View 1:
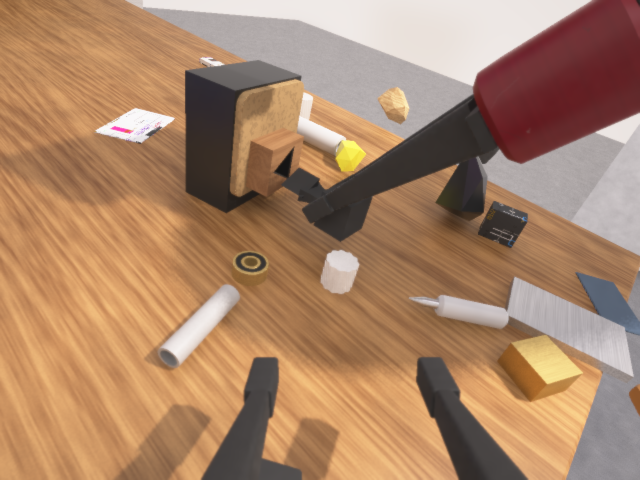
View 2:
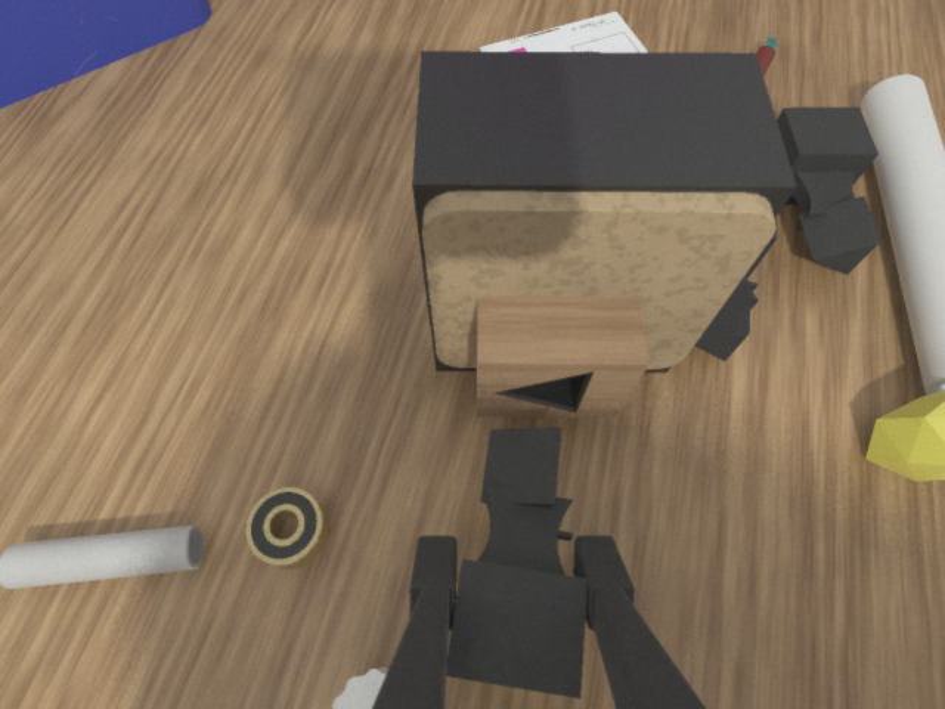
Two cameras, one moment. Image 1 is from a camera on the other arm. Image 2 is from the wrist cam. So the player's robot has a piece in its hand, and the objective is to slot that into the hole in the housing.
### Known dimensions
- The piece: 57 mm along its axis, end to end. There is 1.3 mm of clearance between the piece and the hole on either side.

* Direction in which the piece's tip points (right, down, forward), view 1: [-0.78, -0.49, 0.39]
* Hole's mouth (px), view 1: (285, 166)
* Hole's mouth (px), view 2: (553, 393)
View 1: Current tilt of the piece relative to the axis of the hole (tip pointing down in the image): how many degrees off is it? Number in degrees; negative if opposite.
-4
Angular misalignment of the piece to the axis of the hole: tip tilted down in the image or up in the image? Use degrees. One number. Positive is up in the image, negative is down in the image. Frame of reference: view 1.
4
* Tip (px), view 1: (291, 181)
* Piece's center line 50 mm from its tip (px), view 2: (510, 650)
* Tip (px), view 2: (533, 435)
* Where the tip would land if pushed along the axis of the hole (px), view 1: (280, 176)
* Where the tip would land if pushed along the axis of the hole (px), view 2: (532, 403)
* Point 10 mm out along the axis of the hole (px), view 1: (297, 171)
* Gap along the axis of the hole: 8.9 mm
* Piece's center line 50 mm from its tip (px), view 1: (348, 214)
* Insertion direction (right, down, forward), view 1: [-0.85, -0.43, 0.29]
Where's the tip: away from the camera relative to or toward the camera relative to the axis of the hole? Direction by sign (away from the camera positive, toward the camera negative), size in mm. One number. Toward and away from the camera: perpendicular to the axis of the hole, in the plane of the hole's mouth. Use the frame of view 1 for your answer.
-0.9
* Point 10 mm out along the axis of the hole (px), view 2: (555, 431)
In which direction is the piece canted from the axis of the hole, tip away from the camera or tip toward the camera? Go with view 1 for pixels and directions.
Away
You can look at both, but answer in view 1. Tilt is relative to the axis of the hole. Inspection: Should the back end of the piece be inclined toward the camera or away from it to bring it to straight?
The back end should be inclined 7° away from the camera.
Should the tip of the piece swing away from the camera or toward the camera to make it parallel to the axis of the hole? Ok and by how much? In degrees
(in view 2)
Toward, 1°
